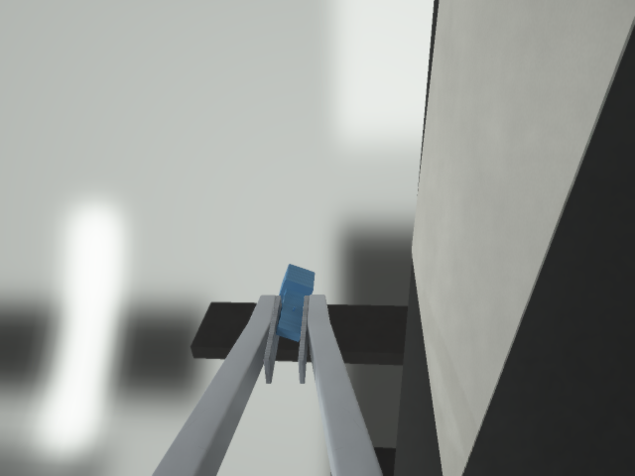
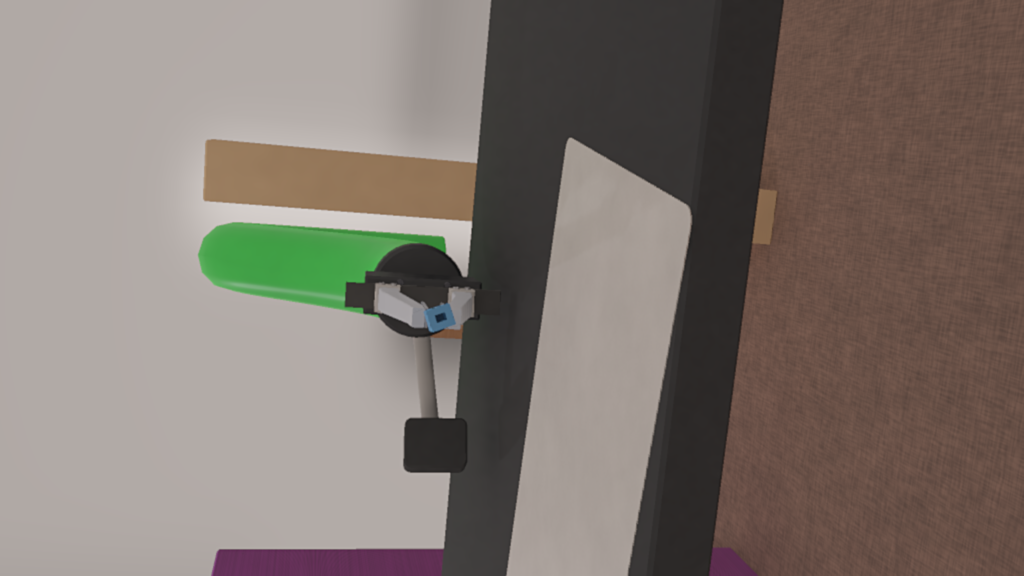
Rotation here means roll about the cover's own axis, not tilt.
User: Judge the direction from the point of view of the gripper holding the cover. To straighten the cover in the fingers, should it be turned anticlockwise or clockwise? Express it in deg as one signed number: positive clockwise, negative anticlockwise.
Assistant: -21

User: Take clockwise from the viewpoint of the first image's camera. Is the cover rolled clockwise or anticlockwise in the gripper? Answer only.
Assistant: clockwise
